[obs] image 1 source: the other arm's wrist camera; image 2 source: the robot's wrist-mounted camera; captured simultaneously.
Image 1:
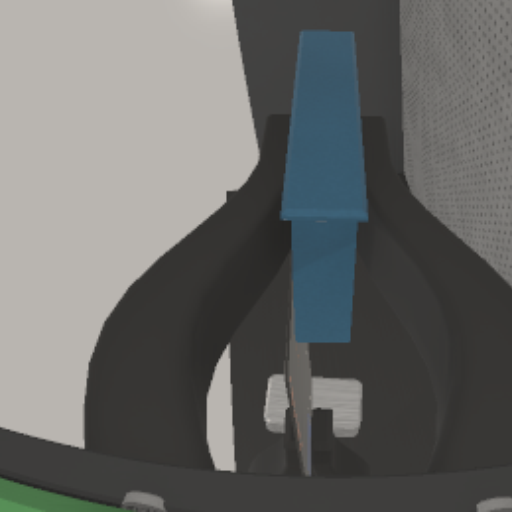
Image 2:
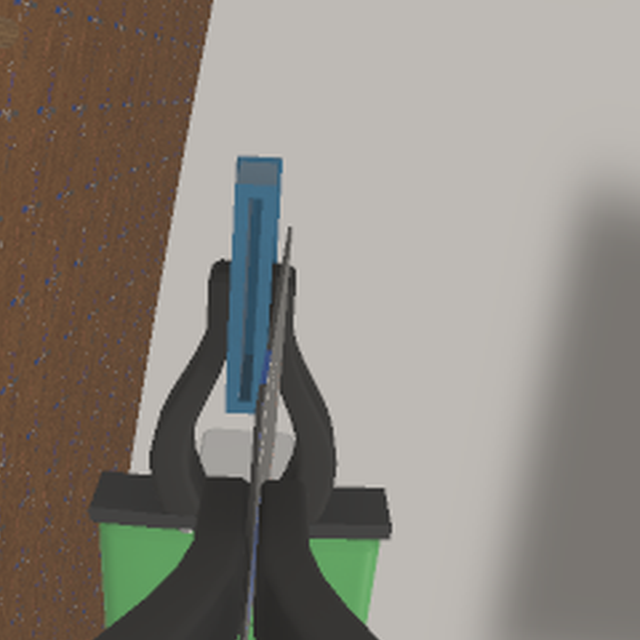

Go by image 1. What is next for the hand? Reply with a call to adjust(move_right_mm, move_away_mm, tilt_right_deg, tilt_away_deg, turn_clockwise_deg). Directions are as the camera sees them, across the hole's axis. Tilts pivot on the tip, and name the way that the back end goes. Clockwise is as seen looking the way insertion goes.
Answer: adjust(8.4, -0.7, -3, 2, -1)
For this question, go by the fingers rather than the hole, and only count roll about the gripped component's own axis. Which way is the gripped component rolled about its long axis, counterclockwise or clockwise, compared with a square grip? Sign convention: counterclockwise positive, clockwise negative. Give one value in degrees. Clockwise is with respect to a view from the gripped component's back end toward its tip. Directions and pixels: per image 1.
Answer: -1
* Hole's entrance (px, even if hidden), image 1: (324, 234)
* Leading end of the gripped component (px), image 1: (290, 293)
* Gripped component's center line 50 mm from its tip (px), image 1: (303, 392)
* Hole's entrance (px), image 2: (249, 304)
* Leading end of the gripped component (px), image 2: (281, 337)
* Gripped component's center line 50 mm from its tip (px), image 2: (265, 445)
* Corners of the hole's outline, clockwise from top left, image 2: (248, 198), (261, 199), (250, 402), (238, 401)
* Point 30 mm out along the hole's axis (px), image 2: (244, 347)
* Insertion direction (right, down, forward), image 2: [0.02, -0.20, 0.98]
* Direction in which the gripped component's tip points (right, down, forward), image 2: [0.08, -0.23, 0.97]
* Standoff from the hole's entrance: 23 mm
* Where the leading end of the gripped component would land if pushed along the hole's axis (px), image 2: (281, 305)
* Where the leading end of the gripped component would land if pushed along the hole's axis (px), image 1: (288, 232)
